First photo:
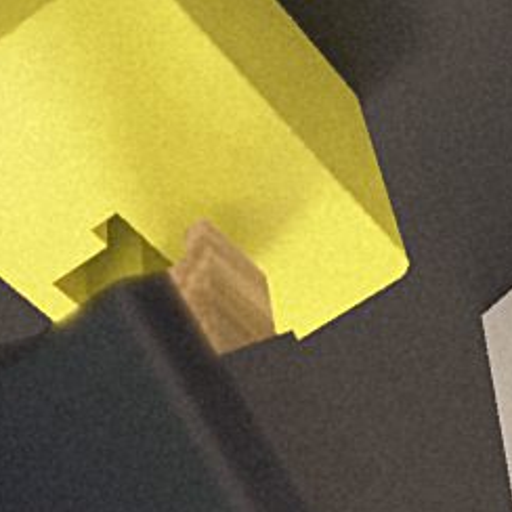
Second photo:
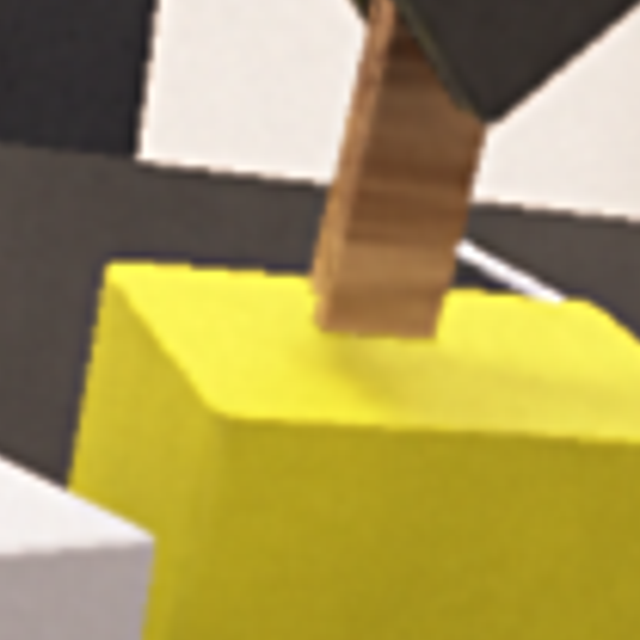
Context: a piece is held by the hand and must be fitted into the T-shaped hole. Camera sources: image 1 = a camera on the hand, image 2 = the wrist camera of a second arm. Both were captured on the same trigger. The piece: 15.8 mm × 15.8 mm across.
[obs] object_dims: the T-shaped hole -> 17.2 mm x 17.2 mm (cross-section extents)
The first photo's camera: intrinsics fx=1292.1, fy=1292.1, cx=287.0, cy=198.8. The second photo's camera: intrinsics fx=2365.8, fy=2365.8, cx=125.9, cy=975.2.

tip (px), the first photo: (196, 273)
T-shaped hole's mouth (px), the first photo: (110, 272)
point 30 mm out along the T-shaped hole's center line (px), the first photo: (113, 407)
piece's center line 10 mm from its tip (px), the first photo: (201, 315)
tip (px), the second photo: (356, 313)
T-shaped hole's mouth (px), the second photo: (359, 315)
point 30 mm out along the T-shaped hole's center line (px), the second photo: (413, 87)
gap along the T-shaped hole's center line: 4.4 mm
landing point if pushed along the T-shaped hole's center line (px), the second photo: (349, 346)
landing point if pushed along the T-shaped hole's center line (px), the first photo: (195, 255)
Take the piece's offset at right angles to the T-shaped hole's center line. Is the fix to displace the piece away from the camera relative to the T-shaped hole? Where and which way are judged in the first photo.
Yes
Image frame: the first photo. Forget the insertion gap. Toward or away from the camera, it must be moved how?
Away from the camera
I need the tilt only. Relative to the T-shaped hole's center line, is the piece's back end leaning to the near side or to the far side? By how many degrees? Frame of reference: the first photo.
0 degrees
